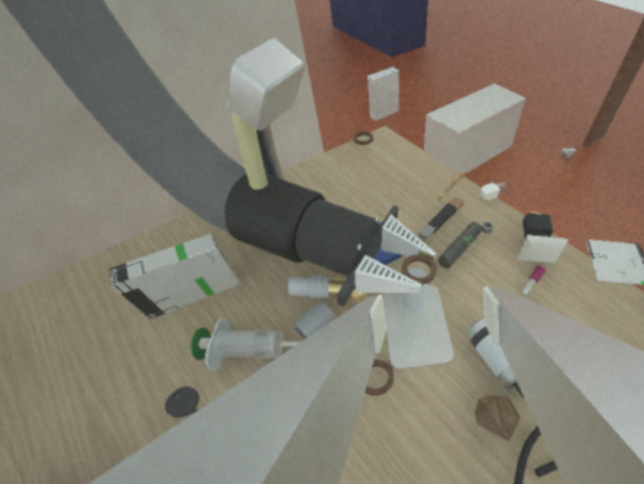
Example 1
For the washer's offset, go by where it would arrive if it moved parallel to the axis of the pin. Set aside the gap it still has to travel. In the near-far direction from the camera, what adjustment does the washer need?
Move it nearer the camera.
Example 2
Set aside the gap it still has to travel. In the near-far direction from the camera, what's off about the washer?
It's too far from the camera.
